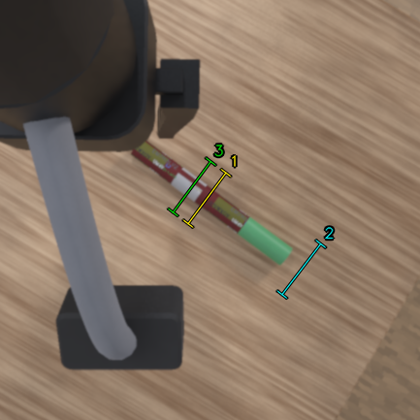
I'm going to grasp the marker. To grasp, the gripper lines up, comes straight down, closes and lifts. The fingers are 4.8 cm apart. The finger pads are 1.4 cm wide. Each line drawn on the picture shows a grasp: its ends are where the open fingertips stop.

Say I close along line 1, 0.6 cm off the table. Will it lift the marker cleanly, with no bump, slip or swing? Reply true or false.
true
